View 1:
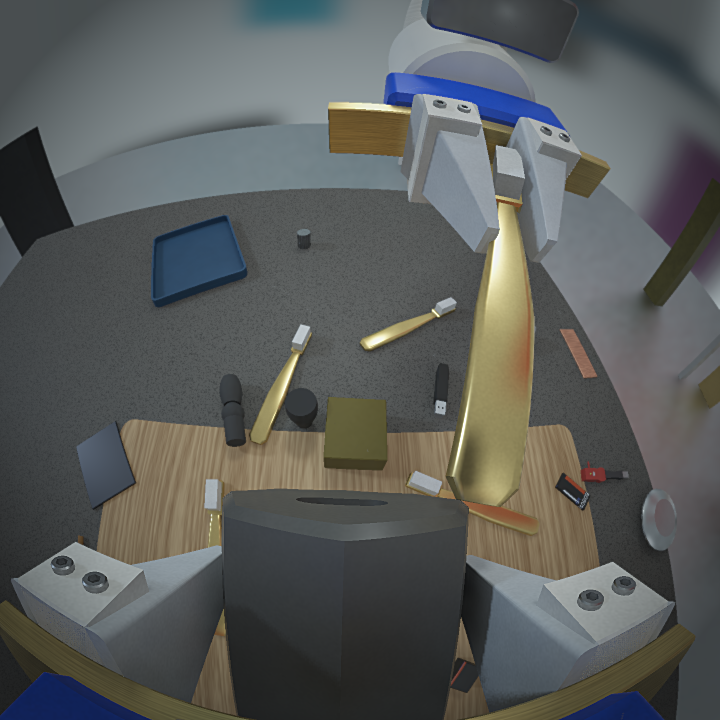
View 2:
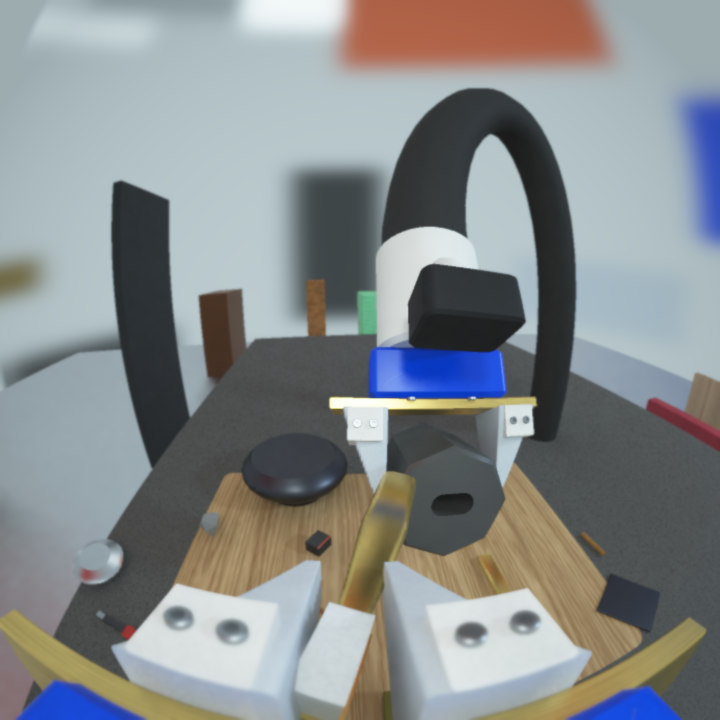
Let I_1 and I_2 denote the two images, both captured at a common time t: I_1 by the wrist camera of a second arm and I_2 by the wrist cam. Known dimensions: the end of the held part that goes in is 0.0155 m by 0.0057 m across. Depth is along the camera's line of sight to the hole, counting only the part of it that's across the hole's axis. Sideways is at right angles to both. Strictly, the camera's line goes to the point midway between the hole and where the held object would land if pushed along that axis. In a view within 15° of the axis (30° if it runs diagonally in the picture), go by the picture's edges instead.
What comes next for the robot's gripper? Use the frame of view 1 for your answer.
Swing the held part's rear end 13.4 degrees left and 7.6 degrees toward the camera, pivoting on its leading end. Roll it 10.5 degrees counterclockwise, as seen from its rear end. Shift the held part 2.9 cm left and 1.1 cm away from the camera. Then slide it straight in.

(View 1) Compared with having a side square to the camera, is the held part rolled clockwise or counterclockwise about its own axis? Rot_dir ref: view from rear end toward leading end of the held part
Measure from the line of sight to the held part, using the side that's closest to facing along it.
counterclockwise

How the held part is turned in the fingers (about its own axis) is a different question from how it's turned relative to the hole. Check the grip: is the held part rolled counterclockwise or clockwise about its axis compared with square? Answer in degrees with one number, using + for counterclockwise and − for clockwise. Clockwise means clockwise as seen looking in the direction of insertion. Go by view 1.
-9.8

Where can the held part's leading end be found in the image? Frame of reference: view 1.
(478, 503)

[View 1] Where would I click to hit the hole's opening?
(342, 501)

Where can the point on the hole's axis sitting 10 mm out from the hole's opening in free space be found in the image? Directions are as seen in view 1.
(343, 459)

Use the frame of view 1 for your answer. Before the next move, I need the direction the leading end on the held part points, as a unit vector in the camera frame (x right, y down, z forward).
[-0.28, 0.88, -0.38]

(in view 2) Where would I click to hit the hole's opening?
(452, 504)

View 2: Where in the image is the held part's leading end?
(400, 476)

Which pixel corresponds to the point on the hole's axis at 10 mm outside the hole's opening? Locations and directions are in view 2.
(459, 513)

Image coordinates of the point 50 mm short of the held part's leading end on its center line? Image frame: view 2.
(380, 538)

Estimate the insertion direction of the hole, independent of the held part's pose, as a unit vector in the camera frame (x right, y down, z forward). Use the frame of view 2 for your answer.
[-0.02, 0.03, 1.00]

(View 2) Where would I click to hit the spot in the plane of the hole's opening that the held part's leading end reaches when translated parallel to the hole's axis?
(399, 475)

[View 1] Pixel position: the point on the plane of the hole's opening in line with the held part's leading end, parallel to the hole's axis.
(478, 509)

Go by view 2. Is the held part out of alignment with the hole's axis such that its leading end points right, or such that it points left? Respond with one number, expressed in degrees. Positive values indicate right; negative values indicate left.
14.9

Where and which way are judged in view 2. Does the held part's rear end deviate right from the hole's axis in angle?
no
